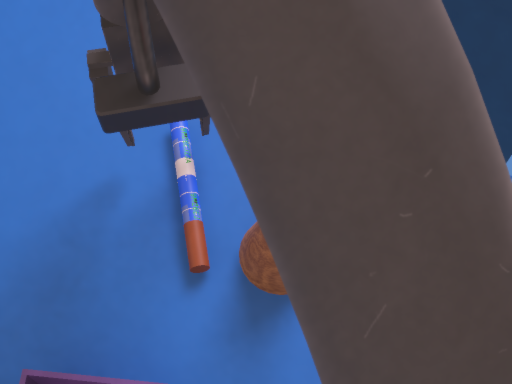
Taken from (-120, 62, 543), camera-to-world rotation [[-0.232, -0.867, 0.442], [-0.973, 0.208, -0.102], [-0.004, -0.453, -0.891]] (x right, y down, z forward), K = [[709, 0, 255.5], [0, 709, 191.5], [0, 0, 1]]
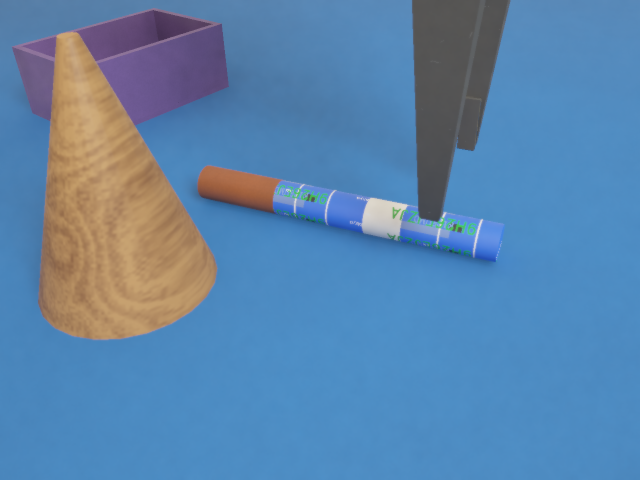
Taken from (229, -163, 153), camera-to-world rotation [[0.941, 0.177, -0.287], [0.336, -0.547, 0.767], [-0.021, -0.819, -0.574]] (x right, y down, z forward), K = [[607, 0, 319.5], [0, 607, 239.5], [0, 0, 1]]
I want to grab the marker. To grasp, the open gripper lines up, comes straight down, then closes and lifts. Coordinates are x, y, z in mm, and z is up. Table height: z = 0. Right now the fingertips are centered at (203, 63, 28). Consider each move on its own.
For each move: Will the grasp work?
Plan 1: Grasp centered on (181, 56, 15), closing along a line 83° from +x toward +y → No
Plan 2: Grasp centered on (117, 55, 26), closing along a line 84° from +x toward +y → No
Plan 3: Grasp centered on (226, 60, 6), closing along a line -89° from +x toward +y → Yes
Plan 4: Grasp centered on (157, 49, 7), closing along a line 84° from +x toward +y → Yes
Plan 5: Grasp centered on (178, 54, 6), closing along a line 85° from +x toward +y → Yes
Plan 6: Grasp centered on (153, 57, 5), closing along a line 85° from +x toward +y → Yes
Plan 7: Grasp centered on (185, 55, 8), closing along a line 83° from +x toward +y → Yes
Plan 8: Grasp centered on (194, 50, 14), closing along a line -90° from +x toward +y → No
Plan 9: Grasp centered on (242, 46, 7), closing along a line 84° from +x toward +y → No
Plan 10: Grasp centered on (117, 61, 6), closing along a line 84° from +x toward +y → Yes
